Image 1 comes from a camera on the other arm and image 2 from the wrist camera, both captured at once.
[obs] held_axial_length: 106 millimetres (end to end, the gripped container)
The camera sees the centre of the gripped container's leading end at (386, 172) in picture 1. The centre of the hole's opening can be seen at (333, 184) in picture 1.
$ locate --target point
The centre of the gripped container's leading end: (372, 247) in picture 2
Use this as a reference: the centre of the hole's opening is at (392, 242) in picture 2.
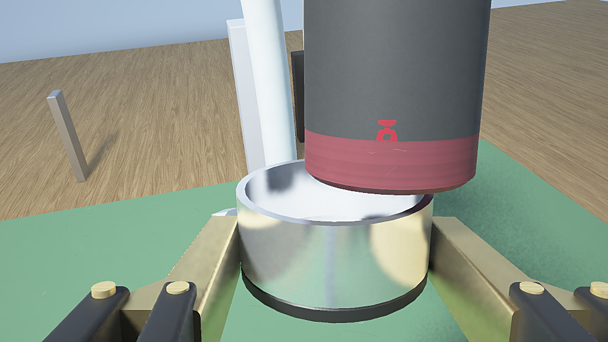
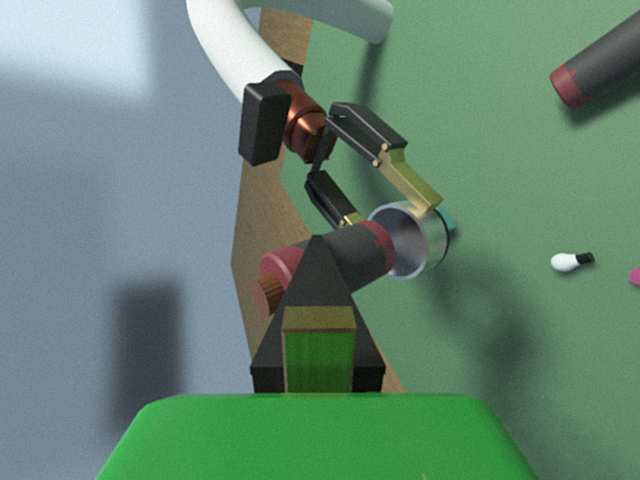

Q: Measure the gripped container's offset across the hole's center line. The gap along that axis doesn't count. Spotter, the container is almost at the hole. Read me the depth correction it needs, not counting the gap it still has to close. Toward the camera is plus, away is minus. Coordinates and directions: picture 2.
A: +17.4 mm

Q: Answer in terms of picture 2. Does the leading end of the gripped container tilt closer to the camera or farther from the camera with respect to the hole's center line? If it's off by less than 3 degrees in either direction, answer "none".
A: none

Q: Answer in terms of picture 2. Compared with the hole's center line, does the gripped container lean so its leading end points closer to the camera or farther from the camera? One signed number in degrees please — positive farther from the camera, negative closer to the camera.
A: 1.0

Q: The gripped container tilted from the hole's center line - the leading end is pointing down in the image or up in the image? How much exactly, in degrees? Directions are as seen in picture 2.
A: 3.8 degrees up

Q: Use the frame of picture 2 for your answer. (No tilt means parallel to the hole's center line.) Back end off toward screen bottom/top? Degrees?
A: Toward screen bottom, 3.8°

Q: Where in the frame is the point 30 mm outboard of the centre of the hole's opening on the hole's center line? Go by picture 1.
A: (334, 91)

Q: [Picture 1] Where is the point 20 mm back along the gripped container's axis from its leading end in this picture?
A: (389, 106)

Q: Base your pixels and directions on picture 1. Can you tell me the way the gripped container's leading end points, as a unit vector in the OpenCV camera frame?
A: [0.00, 0.97, 0.23]

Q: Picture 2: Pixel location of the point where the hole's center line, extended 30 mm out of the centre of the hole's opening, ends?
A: (366, 251)

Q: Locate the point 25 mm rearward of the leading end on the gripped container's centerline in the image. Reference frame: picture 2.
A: (351, 257)

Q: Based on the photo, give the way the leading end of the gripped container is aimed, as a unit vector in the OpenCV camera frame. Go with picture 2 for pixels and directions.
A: [0.77, -0.27, 0.57]

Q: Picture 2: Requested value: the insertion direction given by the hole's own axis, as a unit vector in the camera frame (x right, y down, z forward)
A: [0.81, -0.22, 0.55]

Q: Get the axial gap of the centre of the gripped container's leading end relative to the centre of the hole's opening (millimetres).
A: 6.4

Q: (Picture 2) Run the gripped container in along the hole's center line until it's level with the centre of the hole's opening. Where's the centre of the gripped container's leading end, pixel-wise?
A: (377, 246)

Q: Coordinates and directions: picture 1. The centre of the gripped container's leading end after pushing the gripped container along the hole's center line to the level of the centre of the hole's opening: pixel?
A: (386, 192)
